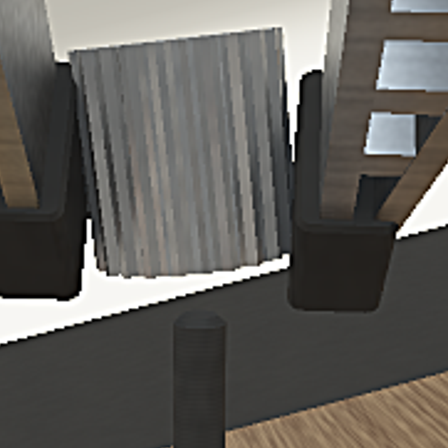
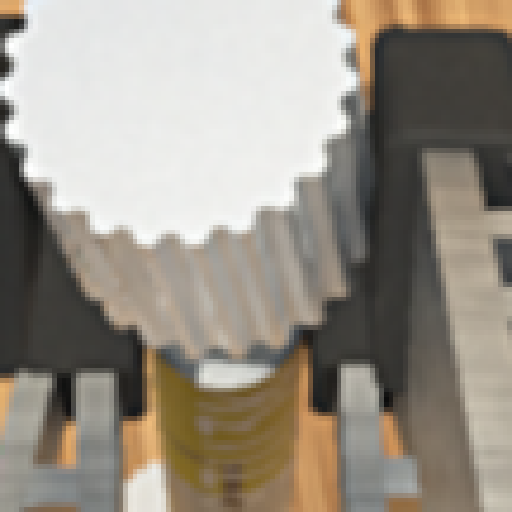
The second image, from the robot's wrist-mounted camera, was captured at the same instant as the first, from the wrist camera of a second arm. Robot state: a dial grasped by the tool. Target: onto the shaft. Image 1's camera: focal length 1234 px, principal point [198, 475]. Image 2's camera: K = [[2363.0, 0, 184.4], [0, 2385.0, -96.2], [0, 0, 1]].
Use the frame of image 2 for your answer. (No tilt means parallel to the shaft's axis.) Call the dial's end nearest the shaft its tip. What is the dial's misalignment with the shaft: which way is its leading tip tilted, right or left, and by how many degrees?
Right, 6 degrees
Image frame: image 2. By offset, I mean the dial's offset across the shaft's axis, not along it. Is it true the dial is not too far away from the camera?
Yes
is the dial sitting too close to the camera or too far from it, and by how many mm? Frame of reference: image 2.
too close to the camera, 7.3 mm
